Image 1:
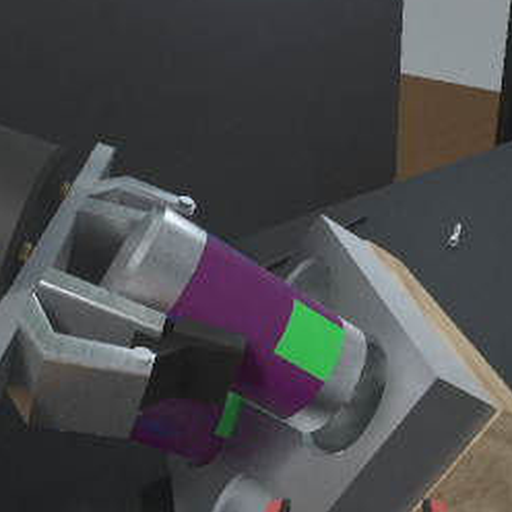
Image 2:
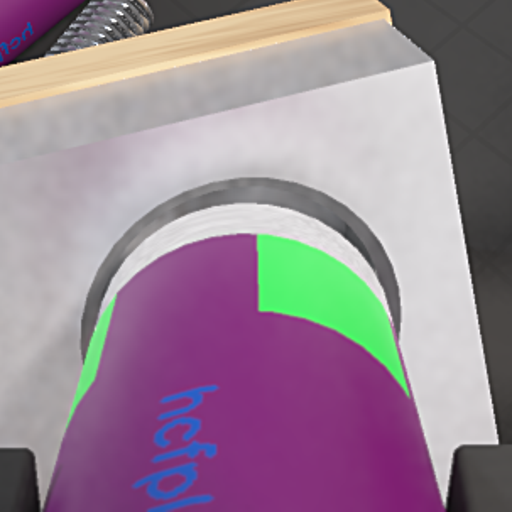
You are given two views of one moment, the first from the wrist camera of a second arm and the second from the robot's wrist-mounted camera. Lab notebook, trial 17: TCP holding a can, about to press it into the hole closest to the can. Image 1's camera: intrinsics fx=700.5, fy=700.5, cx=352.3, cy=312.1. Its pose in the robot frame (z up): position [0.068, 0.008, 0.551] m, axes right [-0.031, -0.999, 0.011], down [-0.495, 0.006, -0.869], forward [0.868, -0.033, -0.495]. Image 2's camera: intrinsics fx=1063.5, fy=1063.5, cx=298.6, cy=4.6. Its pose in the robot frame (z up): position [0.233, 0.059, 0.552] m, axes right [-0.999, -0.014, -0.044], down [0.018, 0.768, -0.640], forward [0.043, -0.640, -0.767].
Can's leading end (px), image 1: (333, 381)
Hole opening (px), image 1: (341, 393)
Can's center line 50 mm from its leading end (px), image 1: (194, 300)
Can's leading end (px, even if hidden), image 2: (245, 334)
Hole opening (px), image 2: (245, 330)
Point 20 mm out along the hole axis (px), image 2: (267, 419)
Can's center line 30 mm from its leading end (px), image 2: (244, 490)
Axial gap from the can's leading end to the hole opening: 5 mm
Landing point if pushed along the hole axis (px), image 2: (240, 315)
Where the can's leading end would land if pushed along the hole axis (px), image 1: (345, 387)
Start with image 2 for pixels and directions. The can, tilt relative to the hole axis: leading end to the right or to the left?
Right
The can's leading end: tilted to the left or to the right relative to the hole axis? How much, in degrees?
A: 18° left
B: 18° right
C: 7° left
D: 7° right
D
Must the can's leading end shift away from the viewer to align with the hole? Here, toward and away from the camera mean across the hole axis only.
Yes
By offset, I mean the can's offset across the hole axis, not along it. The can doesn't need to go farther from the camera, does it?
Yes, it does.
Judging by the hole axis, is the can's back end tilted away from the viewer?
No
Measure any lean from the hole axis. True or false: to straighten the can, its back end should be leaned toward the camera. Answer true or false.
false
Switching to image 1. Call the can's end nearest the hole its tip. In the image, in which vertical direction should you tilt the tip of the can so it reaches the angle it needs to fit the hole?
Up
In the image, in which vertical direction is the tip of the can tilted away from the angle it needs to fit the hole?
Down
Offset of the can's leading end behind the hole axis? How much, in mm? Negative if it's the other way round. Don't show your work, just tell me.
-1
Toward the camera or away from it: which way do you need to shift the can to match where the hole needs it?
Away
